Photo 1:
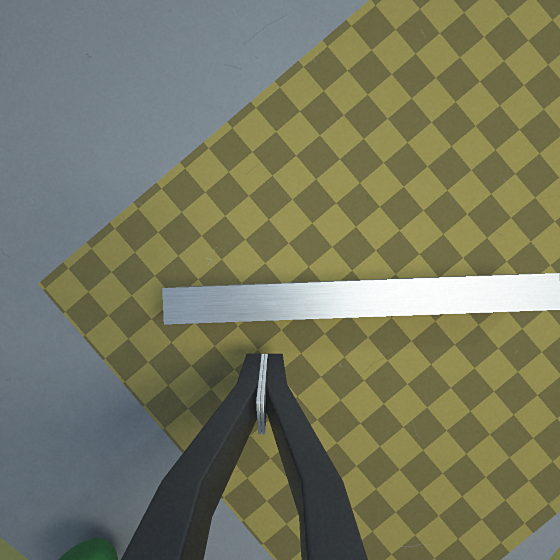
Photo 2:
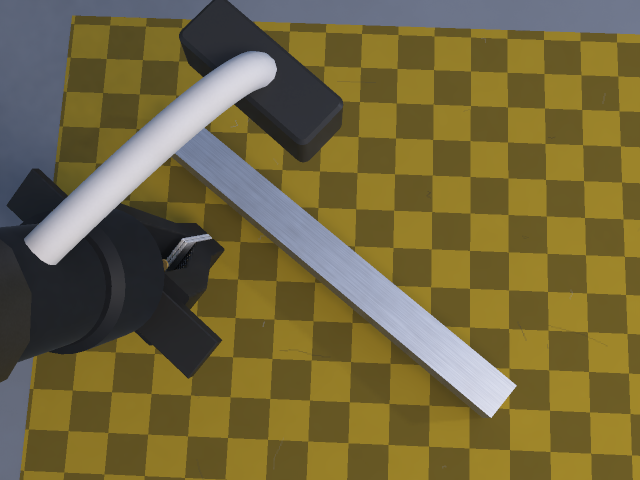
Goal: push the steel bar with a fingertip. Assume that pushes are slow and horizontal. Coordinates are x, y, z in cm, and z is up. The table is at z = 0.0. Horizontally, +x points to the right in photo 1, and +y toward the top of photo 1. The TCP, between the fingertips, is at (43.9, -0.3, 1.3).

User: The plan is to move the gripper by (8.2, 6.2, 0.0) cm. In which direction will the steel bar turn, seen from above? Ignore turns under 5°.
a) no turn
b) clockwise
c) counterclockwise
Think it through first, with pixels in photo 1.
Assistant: The push goes from (265, 368) to (394, 269).
In photo 1, it goes mostly right.
The center of mass is at (353, 297).
The push's line passes through the center of mass.
Pushing right, through the center of mass, slides it with almost no turn.
Answer: a

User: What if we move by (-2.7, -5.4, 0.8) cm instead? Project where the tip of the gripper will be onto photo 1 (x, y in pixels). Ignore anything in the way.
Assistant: (218, 463)
